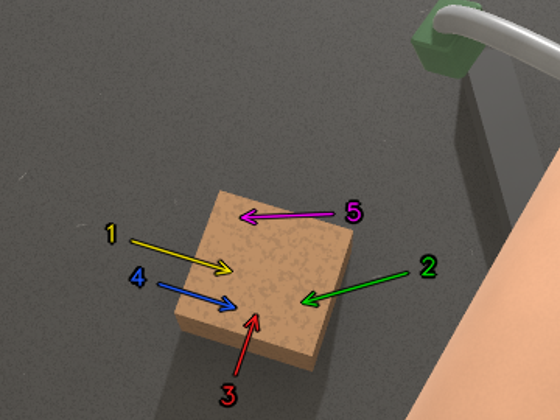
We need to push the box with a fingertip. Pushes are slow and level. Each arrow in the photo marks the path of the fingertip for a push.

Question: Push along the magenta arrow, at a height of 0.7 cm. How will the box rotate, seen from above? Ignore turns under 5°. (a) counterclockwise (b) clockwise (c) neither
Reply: a
